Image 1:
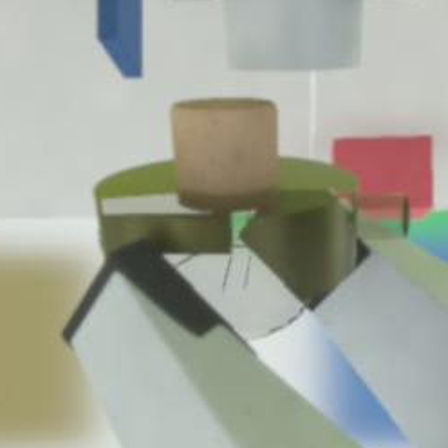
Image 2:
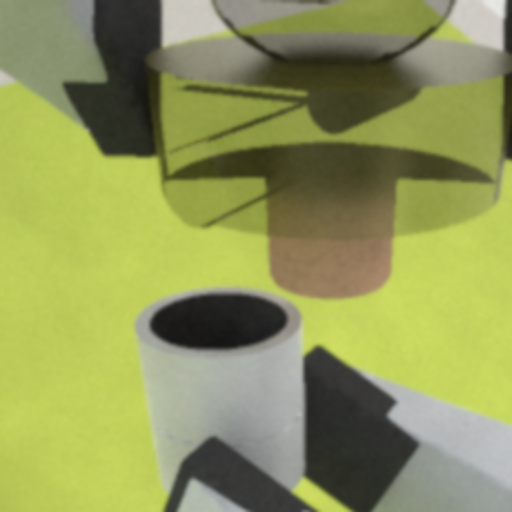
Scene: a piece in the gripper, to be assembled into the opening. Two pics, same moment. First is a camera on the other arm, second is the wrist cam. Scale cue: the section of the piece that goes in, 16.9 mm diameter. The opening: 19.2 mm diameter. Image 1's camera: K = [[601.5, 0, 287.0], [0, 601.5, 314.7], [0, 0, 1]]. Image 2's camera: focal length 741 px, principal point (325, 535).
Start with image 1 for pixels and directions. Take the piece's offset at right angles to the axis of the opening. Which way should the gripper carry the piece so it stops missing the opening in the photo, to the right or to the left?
It should carry it to the right.
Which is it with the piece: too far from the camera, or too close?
Too close to the camera, 11 mm.
